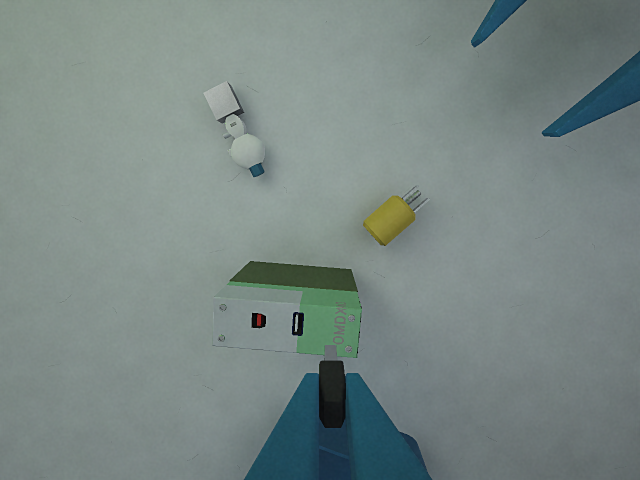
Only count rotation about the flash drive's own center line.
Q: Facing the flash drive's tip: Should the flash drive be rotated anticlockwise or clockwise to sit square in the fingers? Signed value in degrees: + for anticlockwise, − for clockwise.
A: 0

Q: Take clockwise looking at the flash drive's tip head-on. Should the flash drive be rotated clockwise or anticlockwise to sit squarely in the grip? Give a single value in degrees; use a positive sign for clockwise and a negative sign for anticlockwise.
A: 0

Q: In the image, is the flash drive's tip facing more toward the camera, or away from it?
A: Away

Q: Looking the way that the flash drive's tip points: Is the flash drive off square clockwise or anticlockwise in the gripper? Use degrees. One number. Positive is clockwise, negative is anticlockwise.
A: 0
